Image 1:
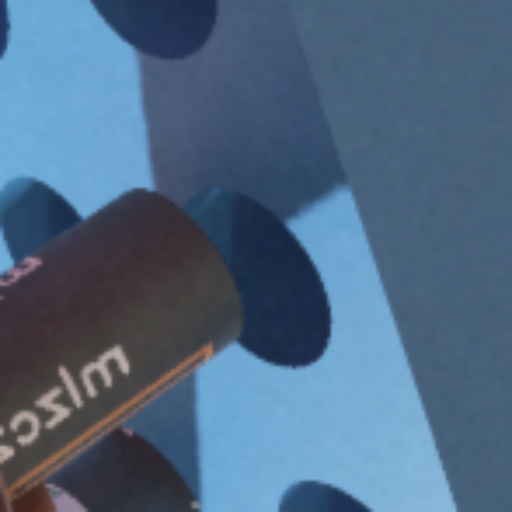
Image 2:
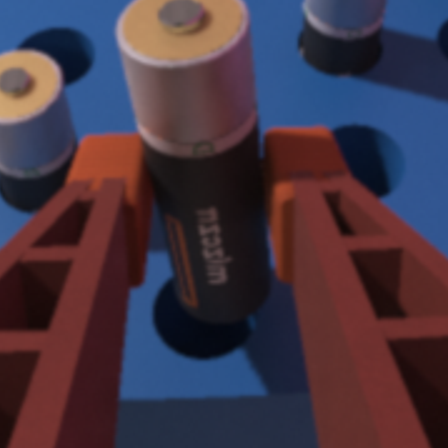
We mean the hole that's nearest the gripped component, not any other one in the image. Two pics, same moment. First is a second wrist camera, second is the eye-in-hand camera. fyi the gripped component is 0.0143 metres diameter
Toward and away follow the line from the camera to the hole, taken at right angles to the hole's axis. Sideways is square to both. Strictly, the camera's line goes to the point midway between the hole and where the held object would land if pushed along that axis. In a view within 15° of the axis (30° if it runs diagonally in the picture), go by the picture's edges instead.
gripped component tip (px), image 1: (182, 264)
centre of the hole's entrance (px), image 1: (251, 279)
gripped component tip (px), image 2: (224, 283)
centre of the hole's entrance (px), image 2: (204, 311)
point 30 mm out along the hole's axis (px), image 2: (197, 202)
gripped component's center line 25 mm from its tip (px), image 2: (206, 173)
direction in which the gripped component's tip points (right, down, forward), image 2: [0.13, 0.62, 0.78]
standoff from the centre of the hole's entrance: 3.9 mm
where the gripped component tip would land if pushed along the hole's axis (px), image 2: (224, 295)
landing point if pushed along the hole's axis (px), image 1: (216, 241)
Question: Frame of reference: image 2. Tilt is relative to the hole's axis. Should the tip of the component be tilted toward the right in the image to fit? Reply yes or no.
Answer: no
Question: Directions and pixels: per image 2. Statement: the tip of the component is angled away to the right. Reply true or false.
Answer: true
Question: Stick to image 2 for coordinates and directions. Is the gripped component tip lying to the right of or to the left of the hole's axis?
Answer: right
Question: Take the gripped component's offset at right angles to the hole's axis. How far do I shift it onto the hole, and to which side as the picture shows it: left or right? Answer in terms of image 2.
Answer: 3.1 mm to the left
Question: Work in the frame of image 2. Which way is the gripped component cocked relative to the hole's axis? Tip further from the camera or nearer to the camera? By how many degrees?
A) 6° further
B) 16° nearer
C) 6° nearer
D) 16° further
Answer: C
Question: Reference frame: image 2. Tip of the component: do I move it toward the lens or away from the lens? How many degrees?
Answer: Away from the lens, 6°
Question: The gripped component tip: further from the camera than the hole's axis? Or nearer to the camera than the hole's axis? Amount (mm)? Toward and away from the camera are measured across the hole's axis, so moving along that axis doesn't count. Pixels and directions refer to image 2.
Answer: 2.6 mm further
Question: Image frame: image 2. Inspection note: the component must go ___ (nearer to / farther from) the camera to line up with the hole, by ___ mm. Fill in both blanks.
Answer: Nearer to, 2.6 mm
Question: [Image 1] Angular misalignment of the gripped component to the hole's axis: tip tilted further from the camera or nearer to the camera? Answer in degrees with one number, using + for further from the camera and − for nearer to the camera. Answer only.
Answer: -8
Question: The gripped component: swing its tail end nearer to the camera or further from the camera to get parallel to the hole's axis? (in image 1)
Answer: nearer
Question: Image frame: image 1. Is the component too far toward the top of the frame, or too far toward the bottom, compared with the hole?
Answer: Too far toward the top
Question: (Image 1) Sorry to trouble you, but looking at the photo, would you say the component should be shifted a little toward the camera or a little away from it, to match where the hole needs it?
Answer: toward
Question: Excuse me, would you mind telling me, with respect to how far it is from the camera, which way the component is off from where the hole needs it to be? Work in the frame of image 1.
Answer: Too far from the camera
